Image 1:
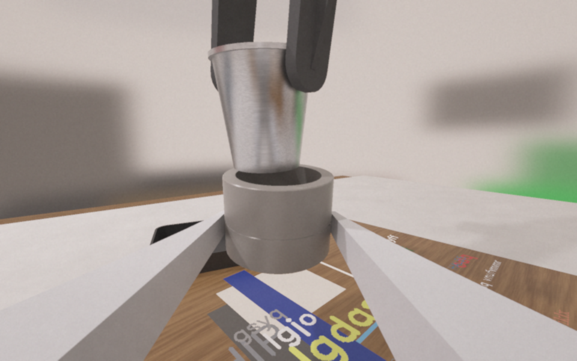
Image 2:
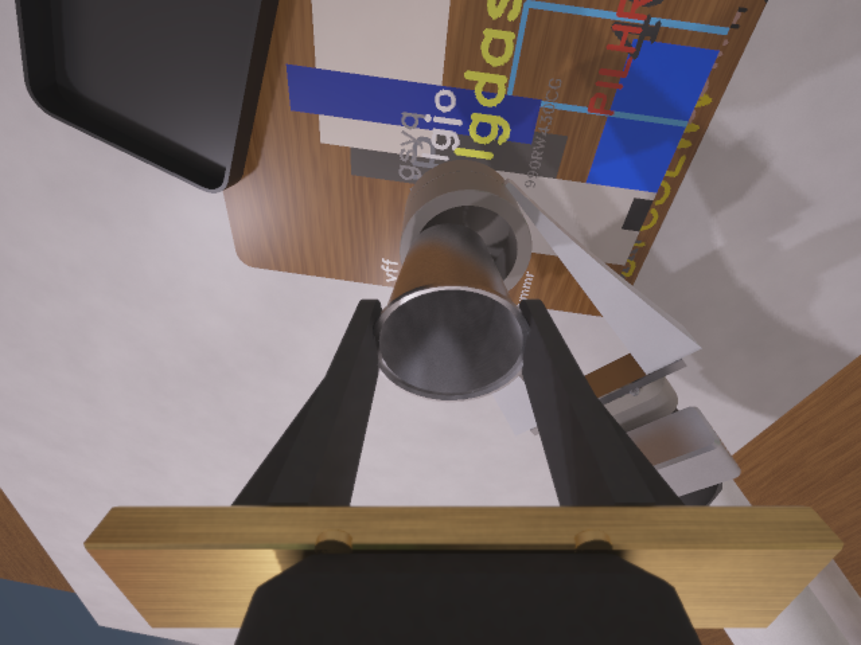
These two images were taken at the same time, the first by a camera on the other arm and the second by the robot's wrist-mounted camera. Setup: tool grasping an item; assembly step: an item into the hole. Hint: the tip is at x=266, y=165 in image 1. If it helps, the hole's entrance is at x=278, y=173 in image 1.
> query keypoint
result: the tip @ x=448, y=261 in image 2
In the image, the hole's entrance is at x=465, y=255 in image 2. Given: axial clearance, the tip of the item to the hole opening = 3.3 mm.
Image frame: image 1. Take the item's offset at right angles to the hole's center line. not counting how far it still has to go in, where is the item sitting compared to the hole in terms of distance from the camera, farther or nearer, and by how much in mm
farther, 4.4 mm
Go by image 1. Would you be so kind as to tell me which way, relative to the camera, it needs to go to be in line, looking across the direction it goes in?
Toward the camera
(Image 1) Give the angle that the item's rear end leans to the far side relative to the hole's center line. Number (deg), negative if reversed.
-0.3
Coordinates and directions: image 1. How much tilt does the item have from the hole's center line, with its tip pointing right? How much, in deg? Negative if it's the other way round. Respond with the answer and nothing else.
2.0
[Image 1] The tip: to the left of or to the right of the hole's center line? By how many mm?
5.7 mm left
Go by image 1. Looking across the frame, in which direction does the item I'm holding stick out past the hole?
To the left.
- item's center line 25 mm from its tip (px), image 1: x=264, y=113
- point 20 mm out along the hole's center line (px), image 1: x=278, y=131
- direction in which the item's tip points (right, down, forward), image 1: [0.02, 0.96, 0.26]
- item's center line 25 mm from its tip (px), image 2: x=449, y=299
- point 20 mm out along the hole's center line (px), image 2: x=469, y=282
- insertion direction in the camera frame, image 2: [-0.02, -0.61, 0.79]
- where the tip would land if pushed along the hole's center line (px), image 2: x=447, y=257
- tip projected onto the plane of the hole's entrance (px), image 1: x=267, y=171
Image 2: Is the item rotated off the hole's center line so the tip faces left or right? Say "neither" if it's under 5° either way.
neither
